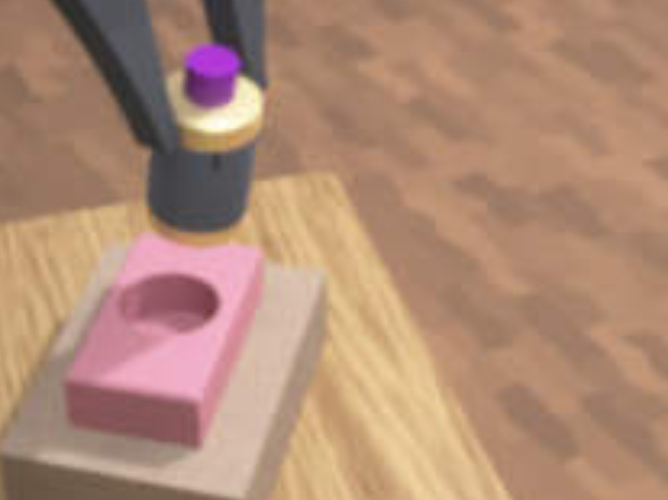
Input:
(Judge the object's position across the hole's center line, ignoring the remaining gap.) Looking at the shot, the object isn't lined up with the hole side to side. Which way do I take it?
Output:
Left

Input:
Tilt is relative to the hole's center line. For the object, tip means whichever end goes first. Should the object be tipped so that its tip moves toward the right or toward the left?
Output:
Its tip should move toward the right.

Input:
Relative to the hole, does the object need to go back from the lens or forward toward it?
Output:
Forward toward the lens, 6.0 mm.

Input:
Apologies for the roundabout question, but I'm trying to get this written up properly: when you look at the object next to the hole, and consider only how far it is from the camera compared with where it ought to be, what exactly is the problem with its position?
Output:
It's too far from the camera

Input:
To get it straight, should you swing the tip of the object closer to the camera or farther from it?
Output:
closer

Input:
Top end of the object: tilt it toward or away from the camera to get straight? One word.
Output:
away

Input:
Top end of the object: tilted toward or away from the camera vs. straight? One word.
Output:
toward
